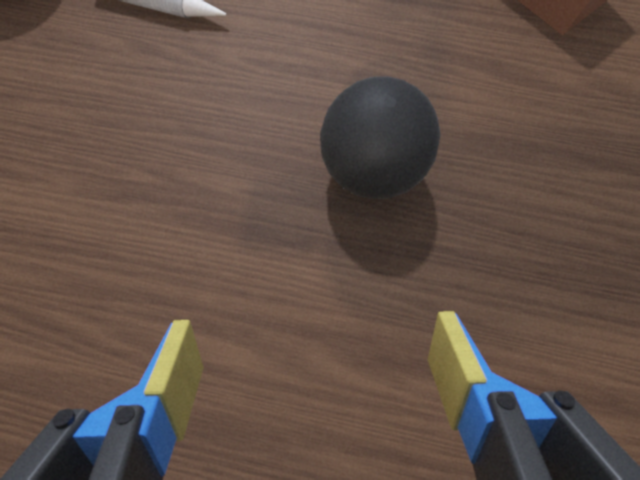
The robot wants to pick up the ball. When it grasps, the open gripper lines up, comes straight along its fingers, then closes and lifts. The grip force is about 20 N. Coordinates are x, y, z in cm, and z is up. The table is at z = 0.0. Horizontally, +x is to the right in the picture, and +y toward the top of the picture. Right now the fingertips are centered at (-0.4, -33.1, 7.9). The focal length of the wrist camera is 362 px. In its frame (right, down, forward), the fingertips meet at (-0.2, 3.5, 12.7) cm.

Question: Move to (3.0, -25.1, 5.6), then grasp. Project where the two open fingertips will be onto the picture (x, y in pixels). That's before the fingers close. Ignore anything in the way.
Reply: (301, 171) and (472, 167)

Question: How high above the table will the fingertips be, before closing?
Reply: 5.6 cm

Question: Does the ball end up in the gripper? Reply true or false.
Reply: false
